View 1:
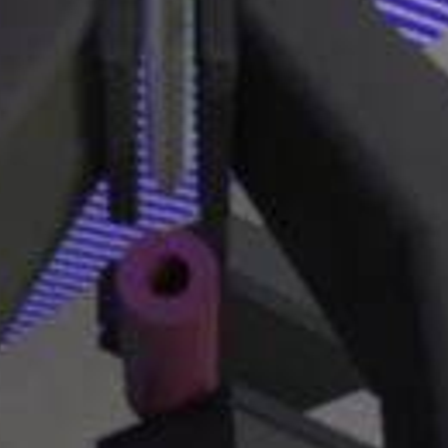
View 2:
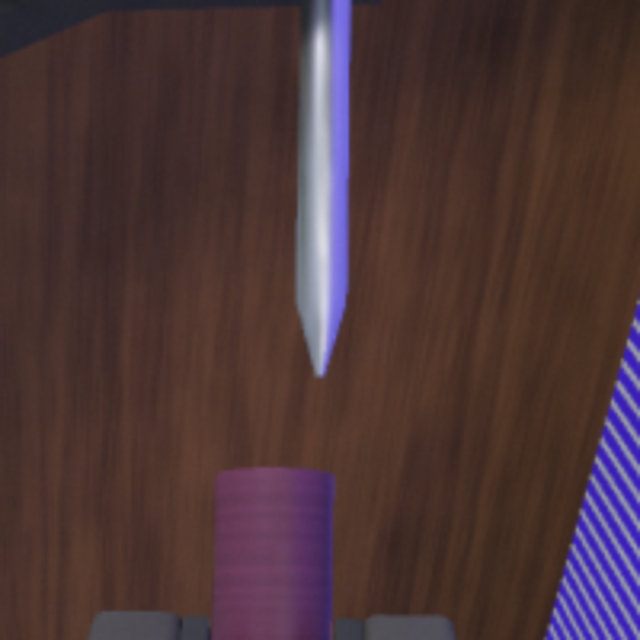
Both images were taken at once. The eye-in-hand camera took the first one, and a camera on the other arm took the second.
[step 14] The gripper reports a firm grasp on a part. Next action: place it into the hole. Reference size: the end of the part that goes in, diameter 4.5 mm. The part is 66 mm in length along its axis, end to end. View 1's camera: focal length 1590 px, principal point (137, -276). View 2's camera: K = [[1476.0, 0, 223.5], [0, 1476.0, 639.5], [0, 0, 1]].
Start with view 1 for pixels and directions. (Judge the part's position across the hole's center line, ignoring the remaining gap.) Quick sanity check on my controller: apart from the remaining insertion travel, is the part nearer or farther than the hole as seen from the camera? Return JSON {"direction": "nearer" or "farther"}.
{"direction": "farther"}
